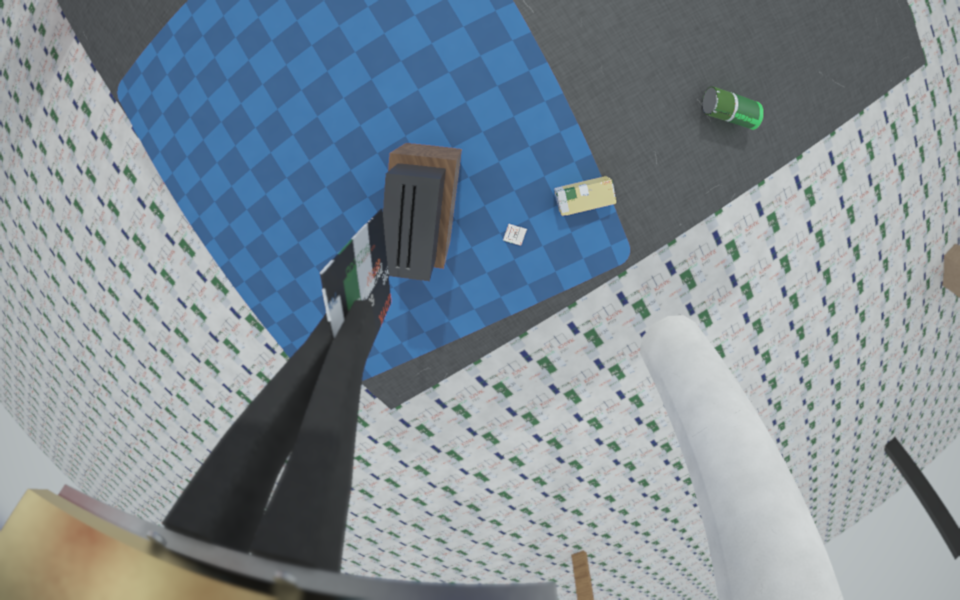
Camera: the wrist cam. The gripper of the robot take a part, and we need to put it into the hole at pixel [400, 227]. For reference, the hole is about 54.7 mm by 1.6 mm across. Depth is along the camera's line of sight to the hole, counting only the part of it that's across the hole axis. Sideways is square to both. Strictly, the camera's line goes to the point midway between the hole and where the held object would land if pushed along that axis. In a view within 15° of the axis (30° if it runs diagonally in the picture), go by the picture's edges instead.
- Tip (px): (386, 257)
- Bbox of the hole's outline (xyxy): [396, 186, 404, 266]
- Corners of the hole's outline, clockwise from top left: (402, 186), (404, 186), (399, 266), (396, 265)
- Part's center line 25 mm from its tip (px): (374, 275)
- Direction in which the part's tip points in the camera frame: [0.00, -0.45, 0.89]
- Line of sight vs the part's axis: 25°
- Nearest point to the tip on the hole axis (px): (385, 252)
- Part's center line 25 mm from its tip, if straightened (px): (374, 277)
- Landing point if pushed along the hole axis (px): (400, 231)

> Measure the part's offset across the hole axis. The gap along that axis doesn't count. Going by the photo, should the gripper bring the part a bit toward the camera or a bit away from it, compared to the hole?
A bit toward the camera, 2.1 mm.

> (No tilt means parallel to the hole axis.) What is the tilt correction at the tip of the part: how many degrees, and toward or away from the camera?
2° toward the camera

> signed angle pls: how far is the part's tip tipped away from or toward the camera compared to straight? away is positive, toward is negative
+2°

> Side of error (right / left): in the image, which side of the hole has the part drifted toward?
Right

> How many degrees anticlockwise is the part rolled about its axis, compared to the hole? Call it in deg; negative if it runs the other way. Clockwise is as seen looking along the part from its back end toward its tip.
8

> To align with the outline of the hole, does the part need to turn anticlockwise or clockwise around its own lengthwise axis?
Clockwise

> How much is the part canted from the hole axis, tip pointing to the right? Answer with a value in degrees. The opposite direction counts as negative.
1
